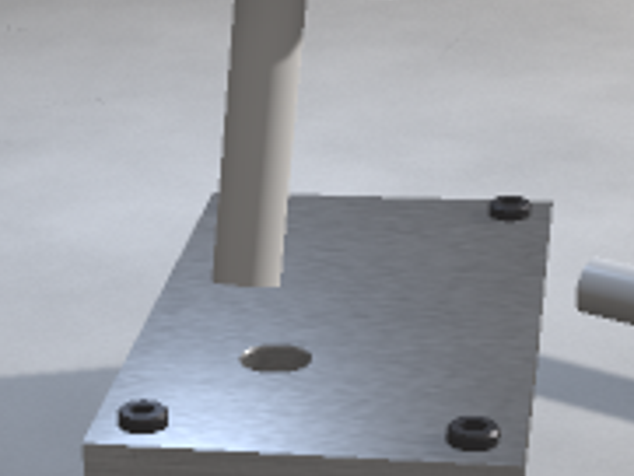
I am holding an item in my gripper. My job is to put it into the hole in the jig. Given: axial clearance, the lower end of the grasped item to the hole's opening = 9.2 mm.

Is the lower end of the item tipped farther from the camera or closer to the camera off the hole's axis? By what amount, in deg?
closer, 15°

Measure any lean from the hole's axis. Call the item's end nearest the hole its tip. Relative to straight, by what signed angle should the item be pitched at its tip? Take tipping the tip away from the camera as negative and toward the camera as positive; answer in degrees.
-15°

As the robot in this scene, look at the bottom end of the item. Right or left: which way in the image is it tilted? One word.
left

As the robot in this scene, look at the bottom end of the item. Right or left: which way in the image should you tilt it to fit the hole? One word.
right
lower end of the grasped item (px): [245, 283]
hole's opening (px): [275, 358]
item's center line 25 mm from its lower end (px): [267, 36]
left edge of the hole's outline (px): [241, 359]
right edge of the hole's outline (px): [309, 357]
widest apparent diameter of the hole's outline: 68 px
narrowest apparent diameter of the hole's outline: 27 px
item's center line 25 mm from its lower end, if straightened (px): [245, 44]
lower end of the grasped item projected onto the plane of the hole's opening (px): [245, 363]
